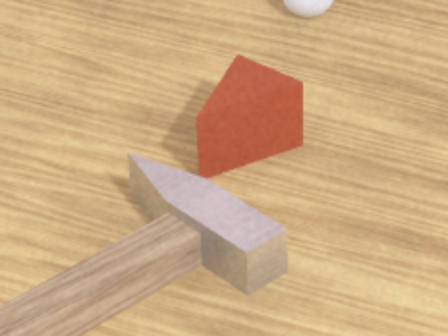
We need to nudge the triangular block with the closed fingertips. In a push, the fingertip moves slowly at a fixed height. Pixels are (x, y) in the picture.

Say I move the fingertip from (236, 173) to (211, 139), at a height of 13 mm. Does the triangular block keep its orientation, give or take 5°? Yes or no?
No
